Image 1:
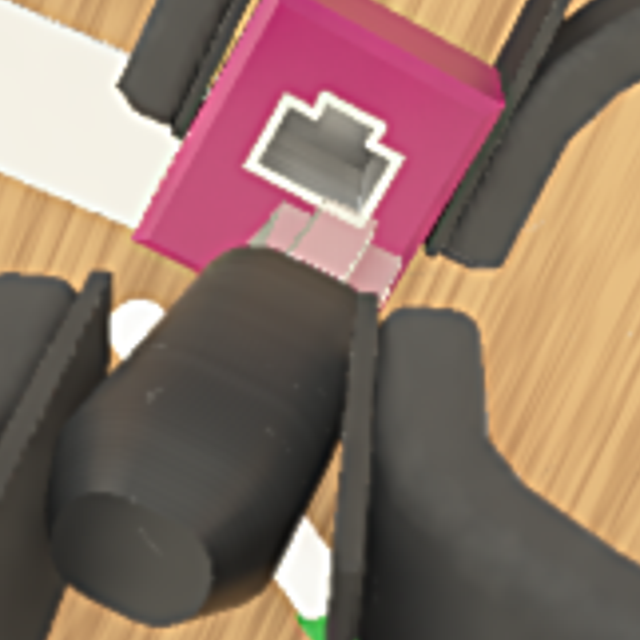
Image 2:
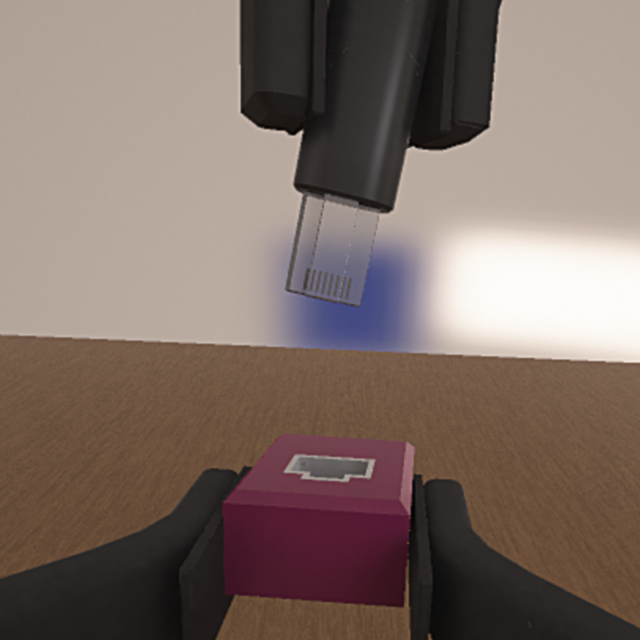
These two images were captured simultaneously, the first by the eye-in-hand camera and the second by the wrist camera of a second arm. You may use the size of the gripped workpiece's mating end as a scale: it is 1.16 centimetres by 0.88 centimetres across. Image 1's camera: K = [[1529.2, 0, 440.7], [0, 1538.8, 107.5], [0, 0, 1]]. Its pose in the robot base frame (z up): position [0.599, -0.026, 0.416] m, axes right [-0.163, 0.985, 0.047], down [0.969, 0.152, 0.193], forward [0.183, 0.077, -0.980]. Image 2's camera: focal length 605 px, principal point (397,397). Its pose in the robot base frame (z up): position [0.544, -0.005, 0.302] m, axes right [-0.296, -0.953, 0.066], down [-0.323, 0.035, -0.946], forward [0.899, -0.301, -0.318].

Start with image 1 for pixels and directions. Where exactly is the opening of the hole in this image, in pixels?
(324,162)

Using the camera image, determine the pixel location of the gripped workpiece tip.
(329,261)

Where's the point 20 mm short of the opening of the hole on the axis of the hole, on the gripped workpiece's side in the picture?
(311,230)

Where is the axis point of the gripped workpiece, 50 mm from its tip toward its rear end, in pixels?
(133,555)

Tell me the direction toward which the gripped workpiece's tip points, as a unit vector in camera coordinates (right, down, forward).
[0.15, -0.24, 0.96]

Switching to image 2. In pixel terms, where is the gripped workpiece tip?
(323,298)

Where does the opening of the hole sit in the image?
(331,466)

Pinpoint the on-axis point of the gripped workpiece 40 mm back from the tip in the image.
(378,26)

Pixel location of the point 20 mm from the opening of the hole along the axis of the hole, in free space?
(334,349)

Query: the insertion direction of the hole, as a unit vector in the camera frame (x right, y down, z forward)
[-0.05, 0.97, 0.22]

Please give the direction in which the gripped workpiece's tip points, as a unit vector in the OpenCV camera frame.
[-0.22, 0.96, 0.18]

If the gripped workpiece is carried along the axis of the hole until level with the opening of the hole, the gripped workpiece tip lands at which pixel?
(319,467)

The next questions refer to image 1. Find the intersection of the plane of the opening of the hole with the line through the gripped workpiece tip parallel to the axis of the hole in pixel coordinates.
(344,160)

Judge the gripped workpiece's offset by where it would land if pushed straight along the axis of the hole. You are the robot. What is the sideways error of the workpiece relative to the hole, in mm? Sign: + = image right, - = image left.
+2.1 mm

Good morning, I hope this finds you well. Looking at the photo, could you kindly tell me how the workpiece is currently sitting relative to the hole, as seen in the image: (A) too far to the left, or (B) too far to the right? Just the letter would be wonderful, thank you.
B

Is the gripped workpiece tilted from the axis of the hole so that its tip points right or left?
right

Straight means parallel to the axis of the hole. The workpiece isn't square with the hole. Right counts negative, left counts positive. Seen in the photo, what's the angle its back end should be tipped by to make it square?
-9.9°

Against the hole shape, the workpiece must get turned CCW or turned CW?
CW

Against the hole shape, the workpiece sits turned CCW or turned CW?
CCW
